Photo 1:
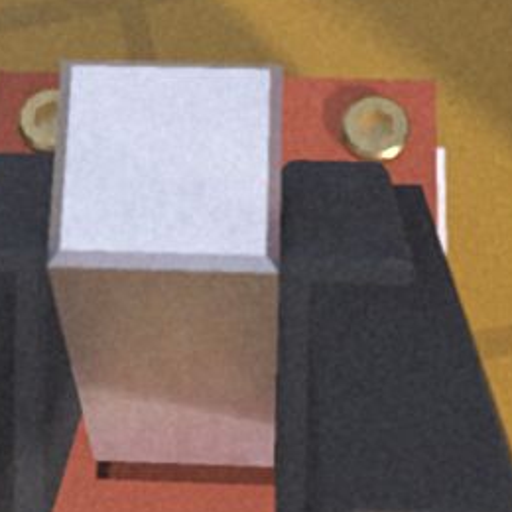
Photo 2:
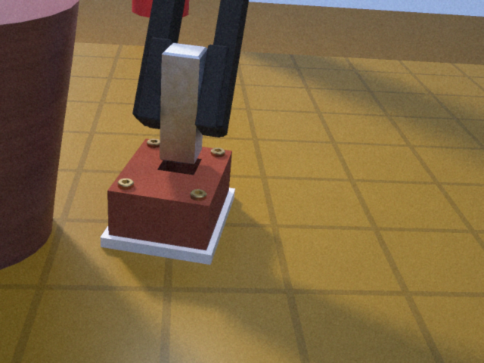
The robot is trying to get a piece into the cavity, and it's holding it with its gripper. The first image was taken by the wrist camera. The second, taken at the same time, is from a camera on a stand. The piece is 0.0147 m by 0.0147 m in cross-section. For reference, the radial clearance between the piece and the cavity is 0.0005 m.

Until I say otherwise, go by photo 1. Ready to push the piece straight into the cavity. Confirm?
Yes. It's lined up and straight, so push it straight in.
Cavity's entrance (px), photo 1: [191, 392]
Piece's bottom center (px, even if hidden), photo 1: [187, 380]
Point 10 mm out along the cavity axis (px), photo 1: [188, 354]
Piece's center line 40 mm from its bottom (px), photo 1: [169, 193]
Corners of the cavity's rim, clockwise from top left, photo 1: [105, 303], [285, 308], [282, 486], [95, 479]
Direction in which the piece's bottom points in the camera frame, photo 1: [0.07, 0.45, 0.89]
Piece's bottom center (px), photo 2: [181, 155]
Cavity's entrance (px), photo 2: [179, 164]
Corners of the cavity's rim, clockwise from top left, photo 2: [166, 154], [201, 159], [193, 175], [156, 169]
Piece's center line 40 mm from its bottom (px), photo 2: [184, 64]
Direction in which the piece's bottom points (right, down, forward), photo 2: [-0.08, 0.88, 0.47]
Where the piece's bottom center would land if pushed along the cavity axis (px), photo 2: [180, 164]
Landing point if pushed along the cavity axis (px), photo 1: [188, 394]
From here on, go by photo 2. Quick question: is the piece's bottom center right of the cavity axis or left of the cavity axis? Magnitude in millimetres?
0 mm
